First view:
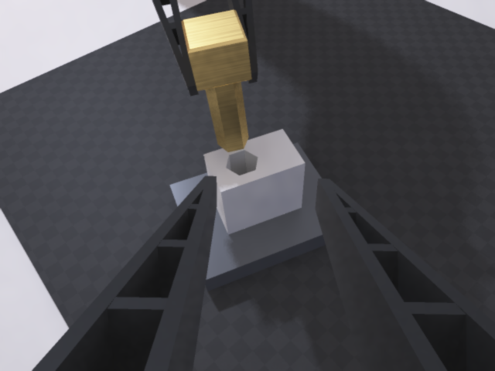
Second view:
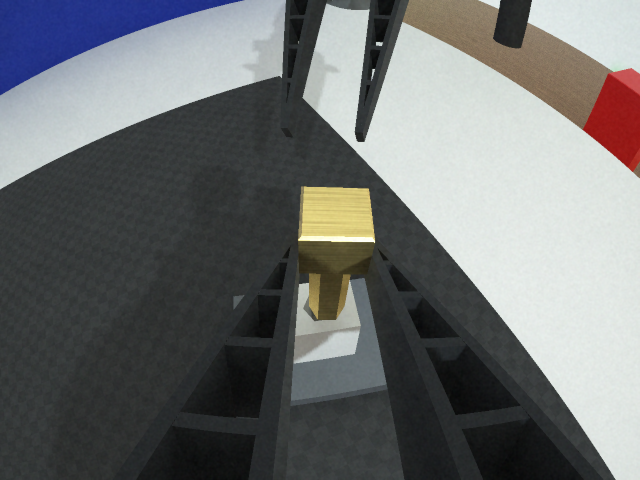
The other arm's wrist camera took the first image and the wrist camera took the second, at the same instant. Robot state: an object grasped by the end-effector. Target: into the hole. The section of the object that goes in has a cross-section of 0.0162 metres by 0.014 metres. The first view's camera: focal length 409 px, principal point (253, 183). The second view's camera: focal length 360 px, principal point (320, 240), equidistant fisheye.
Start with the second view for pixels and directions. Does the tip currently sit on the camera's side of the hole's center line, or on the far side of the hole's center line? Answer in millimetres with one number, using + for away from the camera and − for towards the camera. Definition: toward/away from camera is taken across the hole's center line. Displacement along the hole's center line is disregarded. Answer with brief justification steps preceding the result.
The second view: tip at (326, 306), hole at (321, 305)
The first view: tip at (233, 140), hole at (242, 162)
Let g be the gap along the axis, d the offset away from the second view's camera, and s the offset to the right in the second view
s ≈ 2.6 mm
In the second view it looks -0.2 mm out along the axis: 0.46 g + 0.89 d - 0.01 s = -0.2
In the first view it looks 11.4 mm out along the axis: 0.66 g - 0.74 d - 0.1 s = 11.4
Solving: g = 11.0 mm, d = -5.9 mm
So: -5.9

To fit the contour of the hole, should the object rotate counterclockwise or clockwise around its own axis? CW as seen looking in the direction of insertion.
counterclockwise

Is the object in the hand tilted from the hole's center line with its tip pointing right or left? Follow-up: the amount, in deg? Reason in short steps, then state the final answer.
Tip at (326, 306)
50 mm back along its center line: (333, 237)
If it were straight, that would be at (326, 238)
The difference has a component of 6.9 px right
At about 2.96 px/mm, that's 6.9 / 2.96 = 2.3 mm
Its back end leans asin(2.3 / 50) = 3° that way, so its tip points left
So: 3 degrees left

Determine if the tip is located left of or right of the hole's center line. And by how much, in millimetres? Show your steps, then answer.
Tip at (326, 306), hole at (321, 305)
Gap along the axis ≈ 11.0 mm
Pushed straight in, it lands at (326, 316)
Its miss has a component of 5.4 px right
Scale that way ≈ 2.07 px/mm
Offset = 5.4 / 2.07 = 2.6 mm
So: 2.6 mm right

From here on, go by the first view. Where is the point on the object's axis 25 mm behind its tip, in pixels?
(226, 103)

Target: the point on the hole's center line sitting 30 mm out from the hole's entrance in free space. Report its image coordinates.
(237, 119)

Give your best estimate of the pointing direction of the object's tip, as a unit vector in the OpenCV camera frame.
[0.09, 0.61, 0.79]

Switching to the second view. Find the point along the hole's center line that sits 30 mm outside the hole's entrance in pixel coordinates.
(320, 272)

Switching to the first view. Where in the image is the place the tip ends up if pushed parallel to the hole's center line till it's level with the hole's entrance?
(234, 155)
